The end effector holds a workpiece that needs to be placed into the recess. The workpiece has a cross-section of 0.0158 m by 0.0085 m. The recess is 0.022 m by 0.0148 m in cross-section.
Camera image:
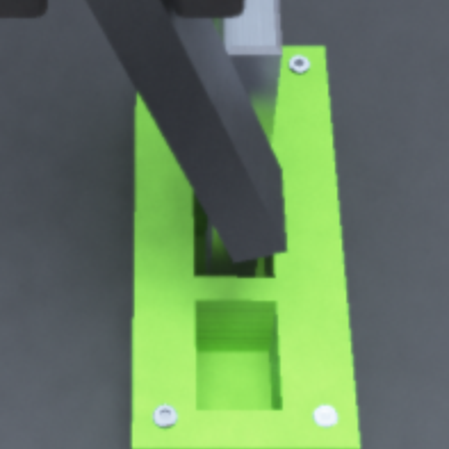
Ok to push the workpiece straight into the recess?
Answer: No. Tilt the workpiece's rear end 20° right, pivoting on its tip. Move the workpiece 4 mm closer to the camera. Then slide it straight in.

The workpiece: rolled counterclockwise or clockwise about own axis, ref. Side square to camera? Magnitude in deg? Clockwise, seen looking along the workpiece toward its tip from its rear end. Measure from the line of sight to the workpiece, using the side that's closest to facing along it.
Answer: Clockwise, 19°
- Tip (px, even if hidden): (260, 218)
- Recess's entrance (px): (237, 354)
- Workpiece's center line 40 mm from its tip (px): (175, 55)
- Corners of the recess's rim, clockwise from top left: (194, 300), (276, 300), (282, 410), (196, 410)
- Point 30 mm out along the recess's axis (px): (247, 261)
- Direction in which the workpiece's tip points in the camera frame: [0.34, 0.55, 0.76]
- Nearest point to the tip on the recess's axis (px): (249, 240)
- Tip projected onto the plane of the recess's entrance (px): (246, 334)
